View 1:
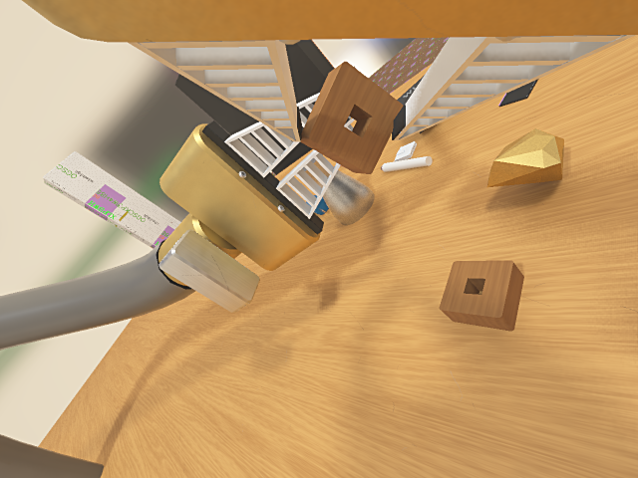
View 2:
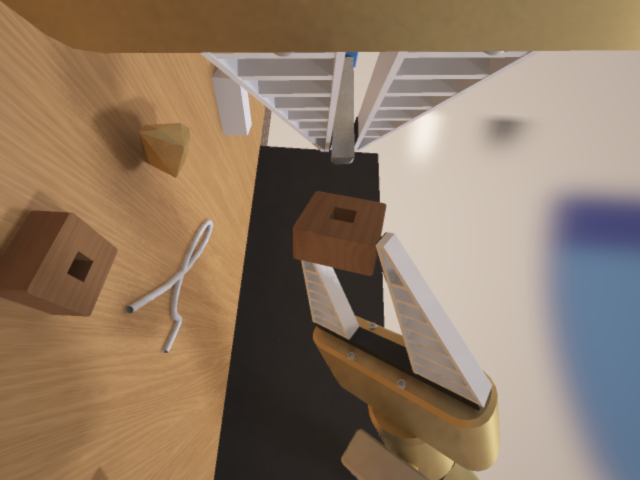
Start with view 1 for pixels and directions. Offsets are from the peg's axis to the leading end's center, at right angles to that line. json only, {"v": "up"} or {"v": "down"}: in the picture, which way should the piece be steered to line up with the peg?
{"v": "up"}
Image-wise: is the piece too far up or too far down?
Too far down
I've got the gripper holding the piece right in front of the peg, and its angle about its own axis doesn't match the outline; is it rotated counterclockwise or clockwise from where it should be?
It's rotated 14° counterclockwise from where it should be.
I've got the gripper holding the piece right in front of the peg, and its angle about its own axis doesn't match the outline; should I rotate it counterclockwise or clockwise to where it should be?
Rotate it 14° clockwise.
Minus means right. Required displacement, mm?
-2.9 mm
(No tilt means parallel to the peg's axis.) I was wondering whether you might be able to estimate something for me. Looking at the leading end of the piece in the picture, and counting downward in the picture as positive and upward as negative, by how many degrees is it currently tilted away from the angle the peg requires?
+20°
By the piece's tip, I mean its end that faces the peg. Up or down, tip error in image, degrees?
Down 20°
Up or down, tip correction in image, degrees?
Up 20°
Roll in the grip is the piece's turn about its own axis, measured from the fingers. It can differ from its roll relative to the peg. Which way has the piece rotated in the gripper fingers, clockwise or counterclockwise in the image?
Clockwise
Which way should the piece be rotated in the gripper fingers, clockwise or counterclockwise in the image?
Counterclockwise
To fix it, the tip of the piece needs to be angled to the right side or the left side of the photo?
It needs to be angled to the right side.
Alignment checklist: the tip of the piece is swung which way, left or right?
left
